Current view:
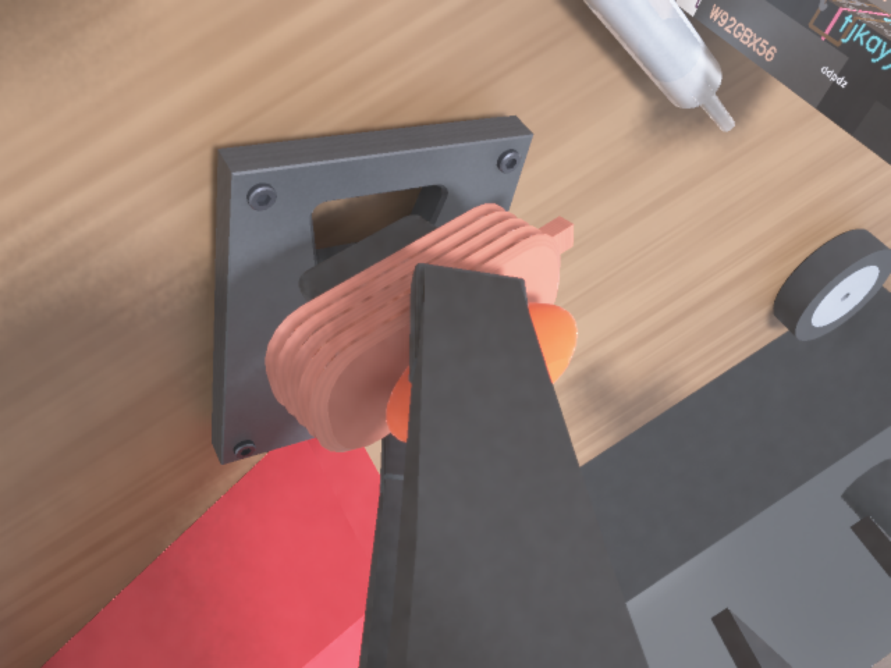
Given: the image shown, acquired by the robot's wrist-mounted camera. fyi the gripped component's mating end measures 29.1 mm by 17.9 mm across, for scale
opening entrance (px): (376, 231)
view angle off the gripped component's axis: 48°
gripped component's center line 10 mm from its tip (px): (394, 300)
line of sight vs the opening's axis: 48°
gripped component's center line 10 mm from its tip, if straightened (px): (385, 310)

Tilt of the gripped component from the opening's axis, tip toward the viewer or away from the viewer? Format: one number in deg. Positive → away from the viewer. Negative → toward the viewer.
4

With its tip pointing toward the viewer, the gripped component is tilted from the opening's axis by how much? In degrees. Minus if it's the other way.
-4

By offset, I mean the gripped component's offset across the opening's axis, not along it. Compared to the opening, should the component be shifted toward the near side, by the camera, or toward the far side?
Toward the far side, 5.8 mm.

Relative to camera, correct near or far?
Far

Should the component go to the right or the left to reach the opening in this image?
The right
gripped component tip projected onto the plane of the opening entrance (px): (336, 235)
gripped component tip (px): (363, 276)
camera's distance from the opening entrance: 18.1 cm
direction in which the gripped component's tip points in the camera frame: [-0.65, -0.49, 0.58]

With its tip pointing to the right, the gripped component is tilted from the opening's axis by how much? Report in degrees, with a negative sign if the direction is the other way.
-14

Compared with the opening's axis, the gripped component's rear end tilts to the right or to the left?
right

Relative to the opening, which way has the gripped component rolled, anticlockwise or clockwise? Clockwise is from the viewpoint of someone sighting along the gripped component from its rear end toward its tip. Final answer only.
anticlockwise

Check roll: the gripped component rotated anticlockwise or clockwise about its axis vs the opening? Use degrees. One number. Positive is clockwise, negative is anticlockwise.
-13
